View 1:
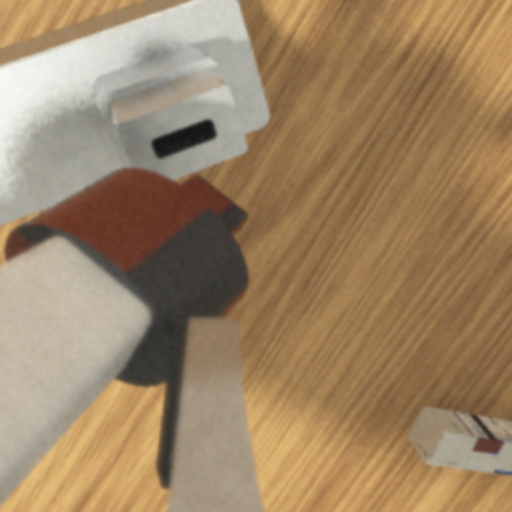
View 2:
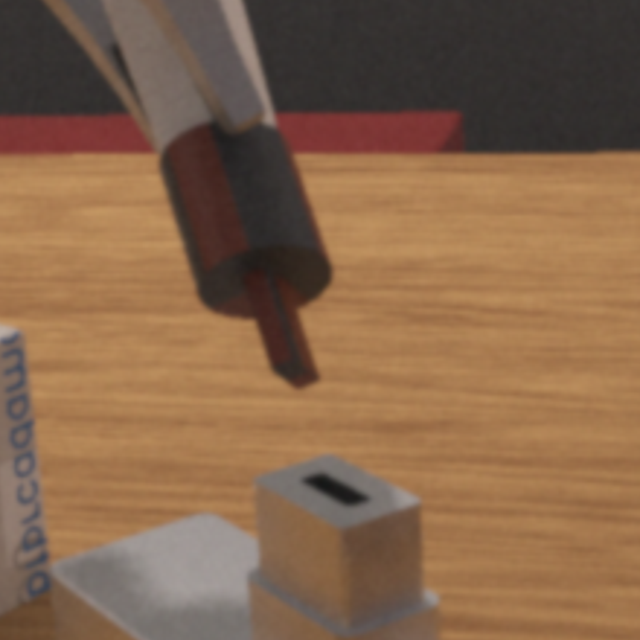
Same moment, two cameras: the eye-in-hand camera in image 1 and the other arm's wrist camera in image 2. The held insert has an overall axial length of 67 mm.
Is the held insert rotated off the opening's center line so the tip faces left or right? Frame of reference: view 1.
right

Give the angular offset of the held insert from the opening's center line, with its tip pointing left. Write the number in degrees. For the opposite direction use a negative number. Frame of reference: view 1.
-42

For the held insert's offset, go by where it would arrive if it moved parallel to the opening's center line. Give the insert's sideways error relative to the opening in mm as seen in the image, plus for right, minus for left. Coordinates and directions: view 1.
+2 mm

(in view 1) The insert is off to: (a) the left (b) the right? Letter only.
b

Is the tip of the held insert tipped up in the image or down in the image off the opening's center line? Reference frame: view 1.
up

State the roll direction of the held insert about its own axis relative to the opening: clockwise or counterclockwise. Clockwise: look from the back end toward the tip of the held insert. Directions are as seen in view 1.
clockwise

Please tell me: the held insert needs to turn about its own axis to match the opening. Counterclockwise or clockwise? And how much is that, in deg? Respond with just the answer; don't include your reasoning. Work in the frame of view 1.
counterclockwise, 46°

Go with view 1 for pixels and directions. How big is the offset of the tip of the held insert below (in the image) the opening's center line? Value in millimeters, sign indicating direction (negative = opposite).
5

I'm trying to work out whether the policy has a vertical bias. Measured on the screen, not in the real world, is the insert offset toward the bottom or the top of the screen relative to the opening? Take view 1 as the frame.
Bottom

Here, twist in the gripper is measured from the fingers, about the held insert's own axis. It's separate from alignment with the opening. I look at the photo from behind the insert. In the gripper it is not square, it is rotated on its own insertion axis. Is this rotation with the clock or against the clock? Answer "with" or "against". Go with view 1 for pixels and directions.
with
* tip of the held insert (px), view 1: (218, 201)
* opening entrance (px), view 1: (184, 138)
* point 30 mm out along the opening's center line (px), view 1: (221, 196)
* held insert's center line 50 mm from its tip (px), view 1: (5, 372)
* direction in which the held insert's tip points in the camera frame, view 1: [0.43, -0.40, 0.81]
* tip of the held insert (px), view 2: (296, 376)
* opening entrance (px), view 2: (335, 489)
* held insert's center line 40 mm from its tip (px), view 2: (217, 135)
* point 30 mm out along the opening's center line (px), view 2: (323, 295)
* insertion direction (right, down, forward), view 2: [0.09, 0.95, 0.31]
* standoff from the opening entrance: 19 mm
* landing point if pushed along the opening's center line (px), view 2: (304, 501)
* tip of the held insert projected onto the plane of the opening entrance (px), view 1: (195, 163)
